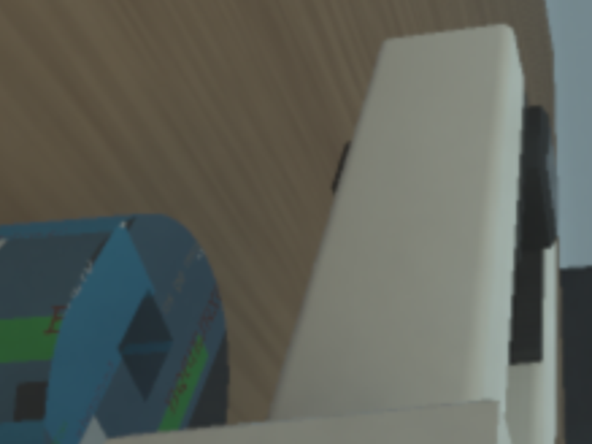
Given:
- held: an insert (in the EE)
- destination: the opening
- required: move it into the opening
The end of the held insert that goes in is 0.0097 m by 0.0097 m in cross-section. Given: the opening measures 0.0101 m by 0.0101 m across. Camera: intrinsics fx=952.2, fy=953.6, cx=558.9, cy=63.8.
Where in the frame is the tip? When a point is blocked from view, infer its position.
(346, 192)

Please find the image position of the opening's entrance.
(147, 344)

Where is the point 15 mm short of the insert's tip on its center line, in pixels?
(455, 183)

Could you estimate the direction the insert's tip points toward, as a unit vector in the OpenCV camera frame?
[-0.99, 0.09, 0.06]

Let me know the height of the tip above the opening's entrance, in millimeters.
24.1

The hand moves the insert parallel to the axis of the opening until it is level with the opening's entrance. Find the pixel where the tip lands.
(175, 205)

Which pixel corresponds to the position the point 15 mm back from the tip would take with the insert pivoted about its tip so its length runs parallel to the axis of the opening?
(455, 183)

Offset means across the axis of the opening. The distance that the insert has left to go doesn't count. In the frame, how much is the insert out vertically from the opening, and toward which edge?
17.6 mm, toward the top edge

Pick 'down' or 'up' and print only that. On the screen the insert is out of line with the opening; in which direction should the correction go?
down

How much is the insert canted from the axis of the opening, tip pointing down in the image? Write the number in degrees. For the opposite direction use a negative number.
0

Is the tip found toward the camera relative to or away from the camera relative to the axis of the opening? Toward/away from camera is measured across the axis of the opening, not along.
away
